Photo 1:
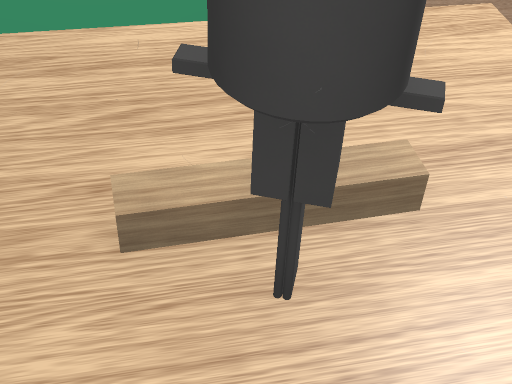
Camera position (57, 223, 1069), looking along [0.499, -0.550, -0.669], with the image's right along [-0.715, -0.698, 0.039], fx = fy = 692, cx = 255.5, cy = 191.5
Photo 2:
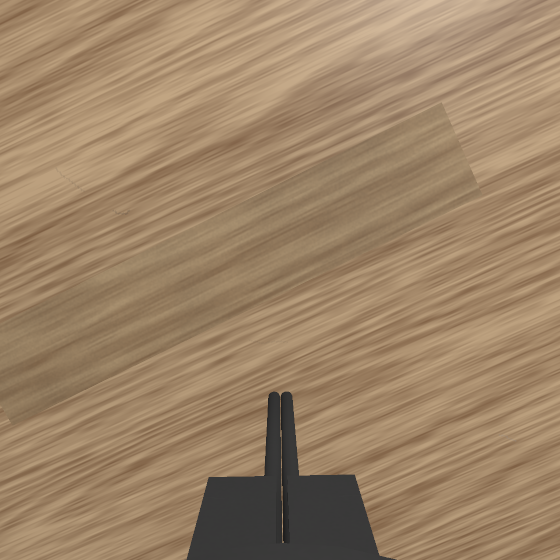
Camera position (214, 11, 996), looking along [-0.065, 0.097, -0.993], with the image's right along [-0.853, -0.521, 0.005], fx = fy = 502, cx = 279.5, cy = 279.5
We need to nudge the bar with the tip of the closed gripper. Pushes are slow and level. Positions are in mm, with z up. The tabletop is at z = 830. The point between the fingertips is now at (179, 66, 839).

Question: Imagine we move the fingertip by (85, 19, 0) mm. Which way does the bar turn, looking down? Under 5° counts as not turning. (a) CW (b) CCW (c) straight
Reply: a

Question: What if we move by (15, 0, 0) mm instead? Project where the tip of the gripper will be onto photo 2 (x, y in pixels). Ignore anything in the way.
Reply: (240, 398)

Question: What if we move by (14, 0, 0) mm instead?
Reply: (244, 400)

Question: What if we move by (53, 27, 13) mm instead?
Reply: (82, 424)

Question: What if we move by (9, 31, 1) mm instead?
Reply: (207, 486)

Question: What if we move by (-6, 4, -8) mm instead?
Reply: (289, 430)

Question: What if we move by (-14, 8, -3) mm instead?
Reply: (305, 457)
